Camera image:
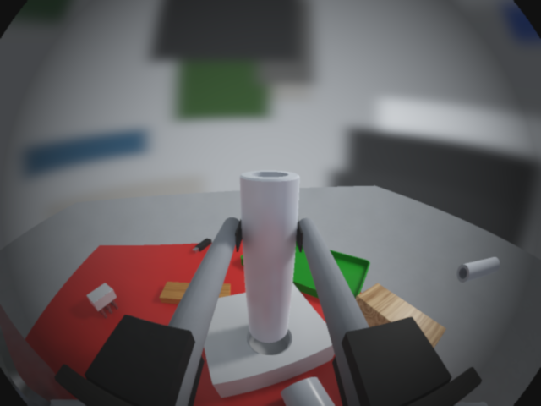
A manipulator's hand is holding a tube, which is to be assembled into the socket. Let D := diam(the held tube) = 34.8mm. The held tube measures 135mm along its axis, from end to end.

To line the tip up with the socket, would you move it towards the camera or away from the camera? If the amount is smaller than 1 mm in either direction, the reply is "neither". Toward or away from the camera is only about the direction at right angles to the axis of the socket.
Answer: towards
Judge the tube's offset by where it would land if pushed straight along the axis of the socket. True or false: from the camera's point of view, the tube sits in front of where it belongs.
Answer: False
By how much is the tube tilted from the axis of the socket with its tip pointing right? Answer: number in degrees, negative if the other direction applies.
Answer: 0
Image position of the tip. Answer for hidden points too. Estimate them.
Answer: [268, 327]
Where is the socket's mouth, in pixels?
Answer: [269, 337]
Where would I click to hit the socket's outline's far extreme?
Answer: [269, 322]
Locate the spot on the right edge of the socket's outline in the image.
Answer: [289, 337]
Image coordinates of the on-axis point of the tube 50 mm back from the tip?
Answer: [268, 288]
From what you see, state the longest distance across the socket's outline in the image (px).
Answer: 41 px
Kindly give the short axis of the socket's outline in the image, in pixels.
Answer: 32 px
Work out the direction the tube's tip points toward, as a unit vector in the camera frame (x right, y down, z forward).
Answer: [-0.01, 0.96, 0.29]
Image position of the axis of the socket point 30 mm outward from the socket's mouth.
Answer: [269, 318]
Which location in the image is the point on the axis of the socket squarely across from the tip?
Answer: [269, 331]
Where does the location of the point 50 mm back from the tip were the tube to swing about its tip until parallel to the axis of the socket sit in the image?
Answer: [268, 288]
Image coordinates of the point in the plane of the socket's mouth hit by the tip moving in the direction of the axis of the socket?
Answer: [268, 333]
